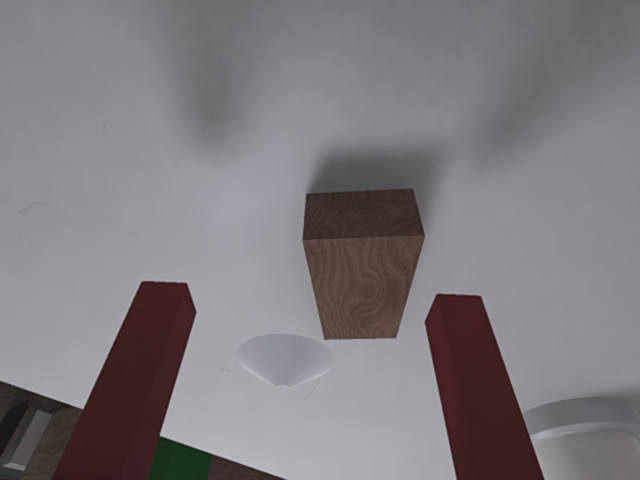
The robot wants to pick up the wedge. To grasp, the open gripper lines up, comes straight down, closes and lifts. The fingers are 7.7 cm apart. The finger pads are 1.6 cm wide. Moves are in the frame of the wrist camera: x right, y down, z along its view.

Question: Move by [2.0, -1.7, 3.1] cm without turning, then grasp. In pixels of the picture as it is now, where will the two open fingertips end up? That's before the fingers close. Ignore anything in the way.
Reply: [268, 242] and [456, 251]

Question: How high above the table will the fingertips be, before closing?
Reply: 1.0 cm

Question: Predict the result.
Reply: It's held firmly, and lifts cleanly.
